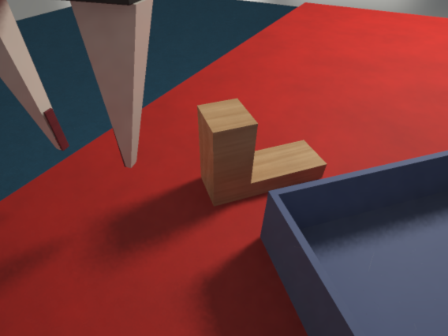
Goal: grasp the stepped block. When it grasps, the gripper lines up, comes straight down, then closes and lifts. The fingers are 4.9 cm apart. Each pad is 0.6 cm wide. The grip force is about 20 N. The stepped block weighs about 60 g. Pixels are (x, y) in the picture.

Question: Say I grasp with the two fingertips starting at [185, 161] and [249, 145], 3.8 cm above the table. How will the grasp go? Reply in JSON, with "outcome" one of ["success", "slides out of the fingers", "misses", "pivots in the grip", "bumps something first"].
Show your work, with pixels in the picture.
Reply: Way in: clear.
The fingers overlap it by 2.9 cm from their tips.
Width at the pads: 2.9 cm
Once gripped, the pads press on it head-on.
Weight: about 60 g
Center of mass: [244, 159], 1.5 cm horizontally from the middle of where it's gripped
The pads can hold that.
Answer: {"outcome": "success"}
